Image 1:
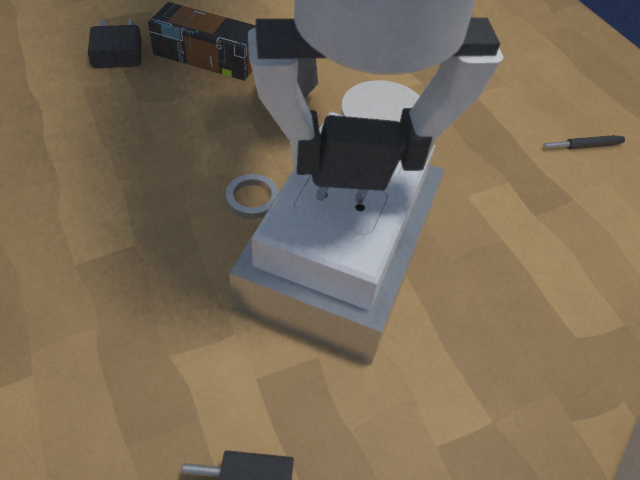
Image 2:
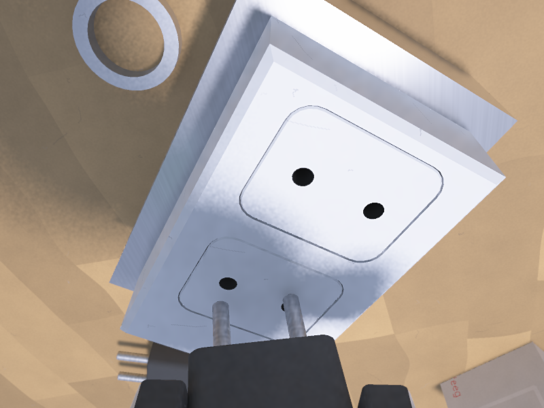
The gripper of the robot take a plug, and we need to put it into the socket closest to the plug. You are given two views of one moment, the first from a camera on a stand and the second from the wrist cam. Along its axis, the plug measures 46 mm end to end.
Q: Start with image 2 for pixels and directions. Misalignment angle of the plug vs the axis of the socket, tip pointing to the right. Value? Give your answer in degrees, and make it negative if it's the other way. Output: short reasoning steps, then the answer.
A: Tip at (255, 301)
20 mm back along its center line: (264, 370)
If it were straight, that would be at (251, 367)
The difference has a component of 12.6 px to the right
At about 4.28 px/mm, that's 12.6 / 4.28 = 2.9 mm
Its tail end leans asin(2.9 / 20) = 8° that way, so its tip points to the left
Answer: -8

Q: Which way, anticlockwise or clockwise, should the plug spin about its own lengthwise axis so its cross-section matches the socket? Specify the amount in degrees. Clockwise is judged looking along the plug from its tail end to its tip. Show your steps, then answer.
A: Across its tip, its midline runs from (212, 305) to (297, 297)
Matched to the socket, that would run from (216, 292) to (292, 309)
So it's rolled about 28° anticlockwise
Answer: Clockwise, 28 degrees

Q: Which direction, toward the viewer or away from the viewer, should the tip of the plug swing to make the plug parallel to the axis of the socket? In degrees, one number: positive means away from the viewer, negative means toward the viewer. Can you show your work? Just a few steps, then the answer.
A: If it were straight, the plug would be seen about 49° from end-on
It's seen about 53° from end-on
Its tail end leans 53 - 49 = 4° away from the viewer, so its tip points toward the viewer
Answer: 4
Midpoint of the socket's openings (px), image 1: (341, 201)
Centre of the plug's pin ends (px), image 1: (339, 198)
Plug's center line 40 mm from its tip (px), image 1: (362, 140)
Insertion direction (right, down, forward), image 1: [-0.06, 0.62, 0.78]
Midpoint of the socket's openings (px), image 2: (259, 295)
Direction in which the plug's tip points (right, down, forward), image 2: [-0.12, -0.65, 0.75]
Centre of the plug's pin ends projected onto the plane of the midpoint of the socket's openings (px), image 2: (255, 296)
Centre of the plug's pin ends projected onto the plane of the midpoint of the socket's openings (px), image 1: (339, 201)

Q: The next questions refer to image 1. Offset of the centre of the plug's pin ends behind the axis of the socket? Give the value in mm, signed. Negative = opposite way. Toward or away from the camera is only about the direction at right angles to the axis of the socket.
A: -0.5

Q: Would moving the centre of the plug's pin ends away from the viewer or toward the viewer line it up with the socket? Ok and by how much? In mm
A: Away, 0.5 mm
